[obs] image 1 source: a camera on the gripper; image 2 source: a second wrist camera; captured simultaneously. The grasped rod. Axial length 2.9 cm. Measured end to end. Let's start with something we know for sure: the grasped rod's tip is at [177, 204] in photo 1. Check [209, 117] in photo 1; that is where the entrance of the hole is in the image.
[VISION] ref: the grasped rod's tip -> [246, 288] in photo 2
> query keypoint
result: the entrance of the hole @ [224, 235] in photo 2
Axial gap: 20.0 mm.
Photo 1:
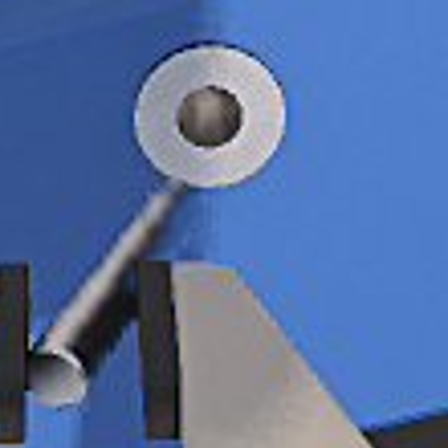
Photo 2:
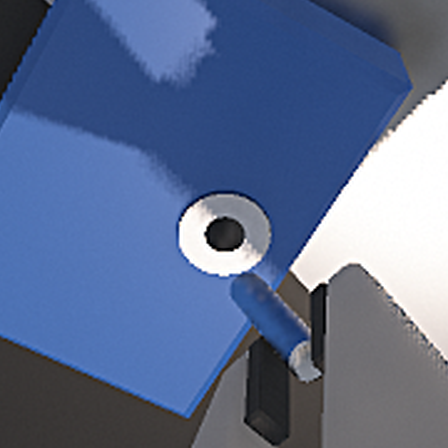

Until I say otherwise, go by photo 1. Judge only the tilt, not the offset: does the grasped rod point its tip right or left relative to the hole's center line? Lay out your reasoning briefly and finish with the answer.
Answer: Tip at [177, 204]
20 mm back along its center line: [97, 316]
If it were straight, that would be at [192, 319]
The difference has a component of 94.2 px left
At about 13.89 px/mm, that's 94.2 / 13.89 = 6.8 mm
Its rear end leans asin(6.8 / 20) = 20° that way, so its tip points right
So: right

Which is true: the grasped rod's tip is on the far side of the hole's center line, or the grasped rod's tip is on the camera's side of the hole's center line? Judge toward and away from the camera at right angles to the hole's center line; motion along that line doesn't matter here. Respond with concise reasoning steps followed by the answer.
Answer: Photo 1: tip at [177, 204], hole at [209, 117]
Photo 2: tip at [246, 288], hole at [224, 235]
Let g be the gap along the axis, d the offset away from photo 1's camera, and s the offset to the right in photo 1
s ≈ -4.0 mm
In photo 1 it looks 6.5 mm out along the axis: 0.37 g + 0.93 d + 0.03 s = 6.5
In photo 2 it looks 7.2 mm out along the axis: 0.48 g - 0.49 d + 0.73 s = 7.2
Solving: g = 20.2 mm, d = -0.9 mm
So: camera's side

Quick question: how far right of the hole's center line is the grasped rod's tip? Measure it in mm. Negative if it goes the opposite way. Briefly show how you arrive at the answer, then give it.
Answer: Tip at [177, 204], hole at [209, 117]
Gap along the axis ≈ 20.0 mm
Pushed straight in, it lands at [165, 114]
Its miss has a component of 43.0 px left
Scale that way ≈ 10.85 px/mm
Offset = 43.0 / 10.85 = 4.0 mm
So: -4.0
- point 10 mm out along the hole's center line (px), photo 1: [218, 159]
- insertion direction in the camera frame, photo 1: [-0.03, -0.31, 0.95]
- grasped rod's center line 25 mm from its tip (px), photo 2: [299, 348]
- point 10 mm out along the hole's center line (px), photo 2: [224, 268]
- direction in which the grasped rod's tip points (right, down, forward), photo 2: [-0.30, -0.16, 0.94]
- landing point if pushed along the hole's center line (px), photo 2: [245, 219]

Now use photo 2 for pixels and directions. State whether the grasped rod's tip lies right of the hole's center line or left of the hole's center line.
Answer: right

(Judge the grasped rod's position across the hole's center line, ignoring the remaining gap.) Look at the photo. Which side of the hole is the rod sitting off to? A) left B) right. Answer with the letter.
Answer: B
